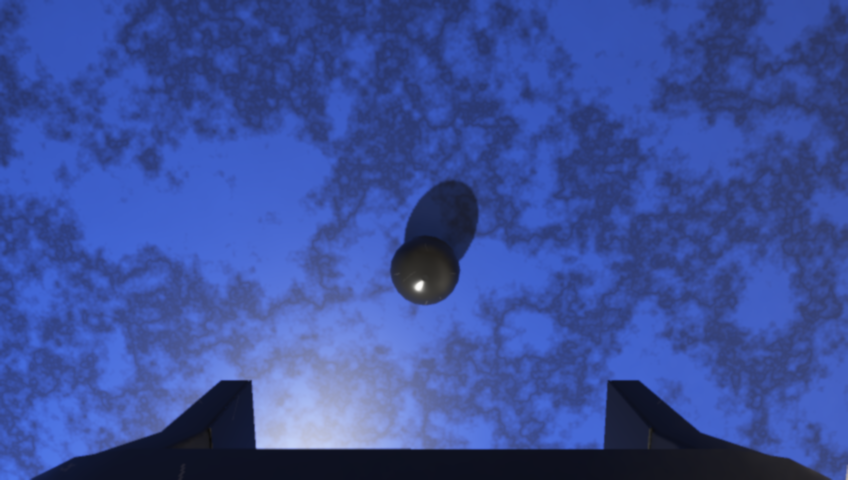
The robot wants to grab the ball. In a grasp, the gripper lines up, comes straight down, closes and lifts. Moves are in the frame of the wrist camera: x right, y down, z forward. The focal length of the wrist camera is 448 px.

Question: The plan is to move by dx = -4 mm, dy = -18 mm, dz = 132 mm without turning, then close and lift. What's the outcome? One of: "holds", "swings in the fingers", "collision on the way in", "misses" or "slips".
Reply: holds

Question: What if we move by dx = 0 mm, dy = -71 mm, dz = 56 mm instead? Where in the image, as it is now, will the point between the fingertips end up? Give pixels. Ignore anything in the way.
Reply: (427, 189)

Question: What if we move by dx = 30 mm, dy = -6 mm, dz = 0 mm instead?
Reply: (535, 395)

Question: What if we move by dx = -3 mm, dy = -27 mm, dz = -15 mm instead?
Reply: (417, 332)
